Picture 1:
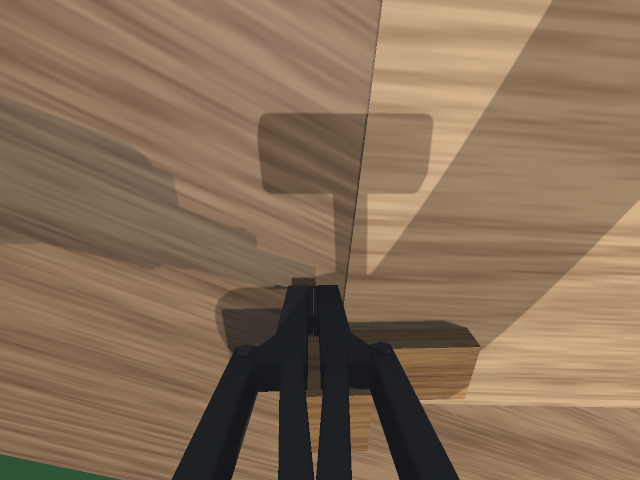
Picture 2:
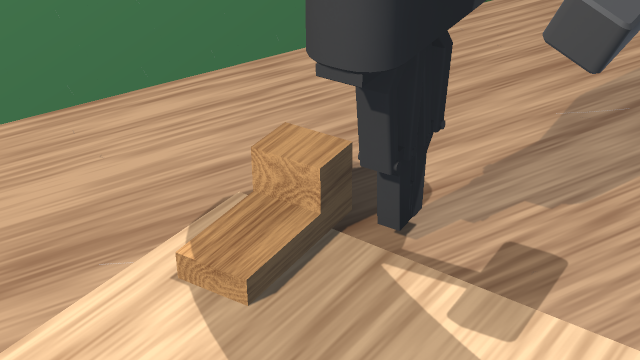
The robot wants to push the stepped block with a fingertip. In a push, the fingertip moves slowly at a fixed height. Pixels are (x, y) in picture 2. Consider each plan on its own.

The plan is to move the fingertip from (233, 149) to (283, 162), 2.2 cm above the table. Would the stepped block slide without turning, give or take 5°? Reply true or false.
false

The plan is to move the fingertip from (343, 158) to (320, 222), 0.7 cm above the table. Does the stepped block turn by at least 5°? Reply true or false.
true

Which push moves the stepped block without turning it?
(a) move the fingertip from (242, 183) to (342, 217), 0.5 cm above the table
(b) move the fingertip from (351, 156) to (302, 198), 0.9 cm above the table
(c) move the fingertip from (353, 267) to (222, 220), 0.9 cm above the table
(b)

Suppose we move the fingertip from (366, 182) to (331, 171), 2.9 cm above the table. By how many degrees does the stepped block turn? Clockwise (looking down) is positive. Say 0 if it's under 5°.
-7

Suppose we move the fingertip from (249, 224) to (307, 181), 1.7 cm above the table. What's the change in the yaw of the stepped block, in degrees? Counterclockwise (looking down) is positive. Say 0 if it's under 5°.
0

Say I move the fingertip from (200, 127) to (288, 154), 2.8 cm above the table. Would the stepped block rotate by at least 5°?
Yes

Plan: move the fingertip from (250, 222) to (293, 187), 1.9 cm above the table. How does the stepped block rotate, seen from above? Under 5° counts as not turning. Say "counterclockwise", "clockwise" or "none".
none

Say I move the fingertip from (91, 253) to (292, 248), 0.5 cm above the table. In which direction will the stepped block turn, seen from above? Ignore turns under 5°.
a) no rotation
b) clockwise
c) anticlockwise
c

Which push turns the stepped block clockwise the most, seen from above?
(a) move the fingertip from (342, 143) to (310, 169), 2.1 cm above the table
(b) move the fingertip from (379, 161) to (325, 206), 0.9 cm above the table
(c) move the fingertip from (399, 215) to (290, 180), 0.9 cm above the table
(b)
